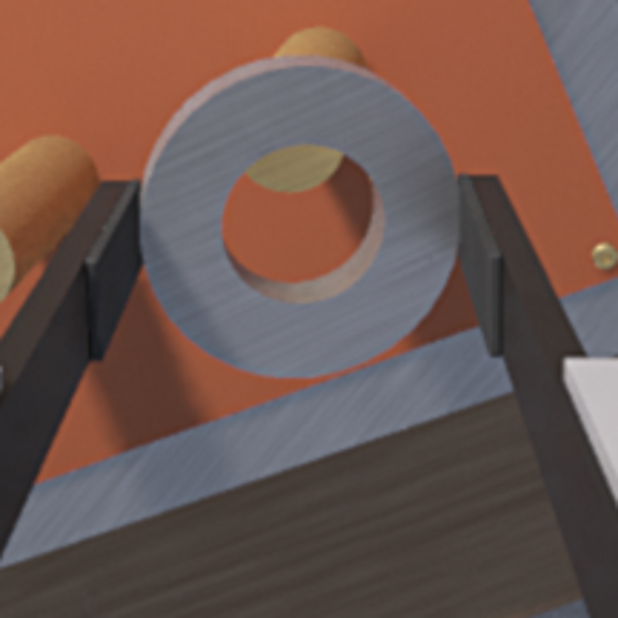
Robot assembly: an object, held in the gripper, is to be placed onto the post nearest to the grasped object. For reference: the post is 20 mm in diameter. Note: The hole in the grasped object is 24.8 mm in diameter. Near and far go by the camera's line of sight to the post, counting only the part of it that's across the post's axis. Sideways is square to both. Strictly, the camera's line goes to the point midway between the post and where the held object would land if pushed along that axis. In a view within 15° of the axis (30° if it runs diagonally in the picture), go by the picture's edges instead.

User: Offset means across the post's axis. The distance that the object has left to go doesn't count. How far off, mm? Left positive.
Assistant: -6.4 mm
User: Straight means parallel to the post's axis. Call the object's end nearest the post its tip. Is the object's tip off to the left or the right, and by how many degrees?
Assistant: The left, 14.1°
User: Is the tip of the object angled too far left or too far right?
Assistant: Too far left
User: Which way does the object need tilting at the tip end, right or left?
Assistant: Right
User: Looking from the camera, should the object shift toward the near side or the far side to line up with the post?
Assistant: Near side
